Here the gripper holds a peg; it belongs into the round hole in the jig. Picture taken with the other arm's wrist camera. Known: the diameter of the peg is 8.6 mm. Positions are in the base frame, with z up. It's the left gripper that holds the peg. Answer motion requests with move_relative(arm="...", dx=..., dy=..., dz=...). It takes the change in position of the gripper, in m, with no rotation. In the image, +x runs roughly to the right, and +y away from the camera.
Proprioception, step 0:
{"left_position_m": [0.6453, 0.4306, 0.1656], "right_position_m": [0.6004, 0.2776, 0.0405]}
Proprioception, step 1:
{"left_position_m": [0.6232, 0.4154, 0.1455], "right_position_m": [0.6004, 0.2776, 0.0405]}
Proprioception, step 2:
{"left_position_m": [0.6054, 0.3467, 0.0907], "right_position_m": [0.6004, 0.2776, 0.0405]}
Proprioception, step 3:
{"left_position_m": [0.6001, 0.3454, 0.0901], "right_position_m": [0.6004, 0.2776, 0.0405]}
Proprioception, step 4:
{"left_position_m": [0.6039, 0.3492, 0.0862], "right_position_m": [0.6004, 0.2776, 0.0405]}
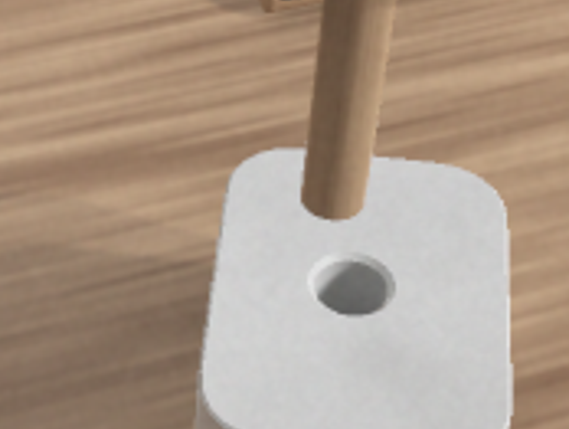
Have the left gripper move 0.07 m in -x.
move_relative(arm="left", dx=-0.0700, dy=0.0000, dz=0.0000)
